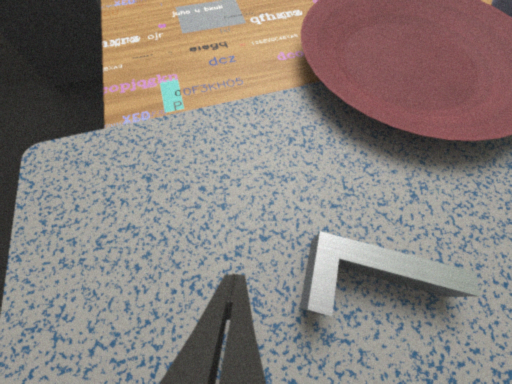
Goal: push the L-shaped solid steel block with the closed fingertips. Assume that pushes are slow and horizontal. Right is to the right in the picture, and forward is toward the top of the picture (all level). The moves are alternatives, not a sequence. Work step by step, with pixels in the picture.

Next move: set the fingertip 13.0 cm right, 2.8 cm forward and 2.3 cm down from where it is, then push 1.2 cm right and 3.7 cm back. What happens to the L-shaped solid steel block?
Center of mass: (368, 269)
Path: (427, 241) to (465, 300)
Looking along the push, its line passes 4.7 cm left of the center of mass.
Pushing on the left turns it clockwise.
Answer: It slides, and turns clockwise by about 20° (seen from above).

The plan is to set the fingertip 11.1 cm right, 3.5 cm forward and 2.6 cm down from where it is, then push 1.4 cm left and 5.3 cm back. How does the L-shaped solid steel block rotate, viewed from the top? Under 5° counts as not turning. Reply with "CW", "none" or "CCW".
Center of mass: (368, 269)
Path: (394, 232) to (393, 316)
Looking along the push, its line passes 1.7 cm left of the center of mass.
Pushing on the left turns it clockwise.
Answer: CW
